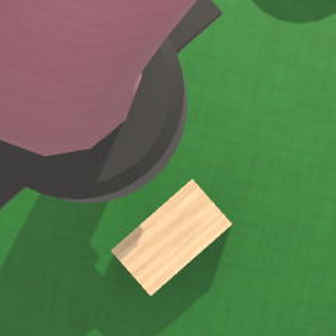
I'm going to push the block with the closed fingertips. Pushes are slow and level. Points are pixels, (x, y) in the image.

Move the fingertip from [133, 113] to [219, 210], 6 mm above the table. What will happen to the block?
It slides, and turns clockwise by about 45° (seen from above).
